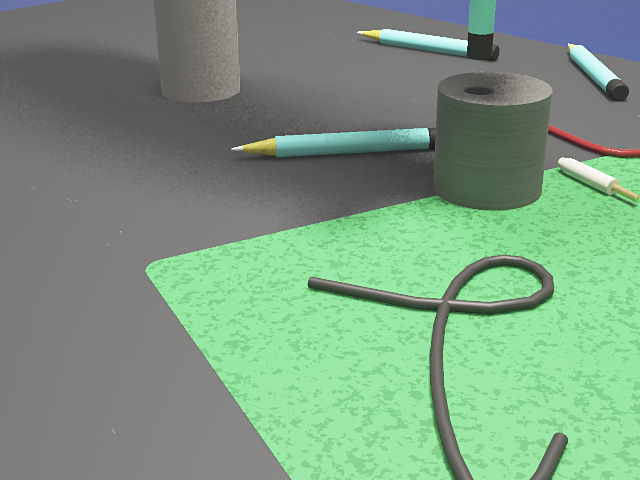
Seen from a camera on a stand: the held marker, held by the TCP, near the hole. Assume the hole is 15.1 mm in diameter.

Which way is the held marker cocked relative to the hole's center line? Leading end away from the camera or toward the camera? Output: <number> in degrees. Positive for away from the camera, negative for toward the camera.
-1

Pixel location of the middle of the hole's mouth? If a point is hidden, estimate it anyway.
[478, 90]

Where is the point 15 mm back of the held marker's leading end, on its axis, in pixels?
[481, 28]

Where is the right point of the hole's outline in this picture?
[493, 90]

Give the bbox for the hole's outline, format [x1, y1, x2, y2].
[464, 85, 493, 94]

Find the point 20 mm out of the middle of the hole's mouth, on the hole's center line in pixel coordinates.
[481, 52]

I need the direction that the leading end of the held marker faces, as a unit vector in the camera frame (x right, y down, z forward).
[0.01, 0.90, 0.44]

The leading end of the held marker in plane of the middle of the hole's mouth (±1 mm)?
no

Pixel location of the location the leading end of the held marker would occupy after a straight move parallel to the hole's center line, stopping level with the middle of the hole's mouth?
[477, 89]
